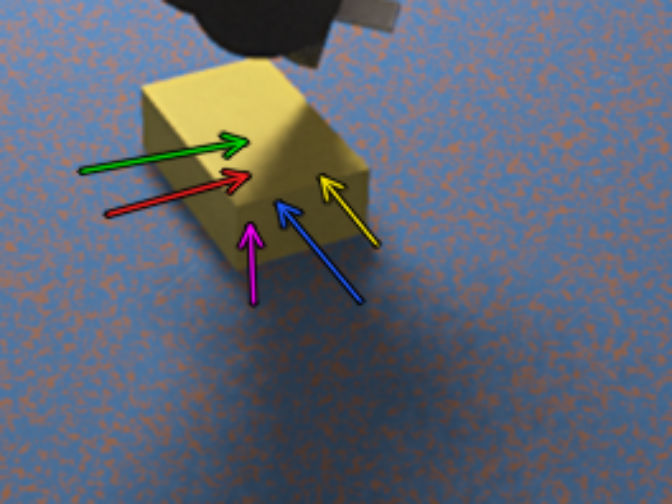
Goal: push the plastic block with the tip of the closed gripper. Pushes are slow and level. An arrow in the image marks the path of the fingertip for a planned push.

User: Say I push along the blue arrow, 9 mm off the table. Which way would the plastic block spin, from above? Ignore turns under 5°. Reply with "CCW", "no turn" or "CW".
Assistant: no turn
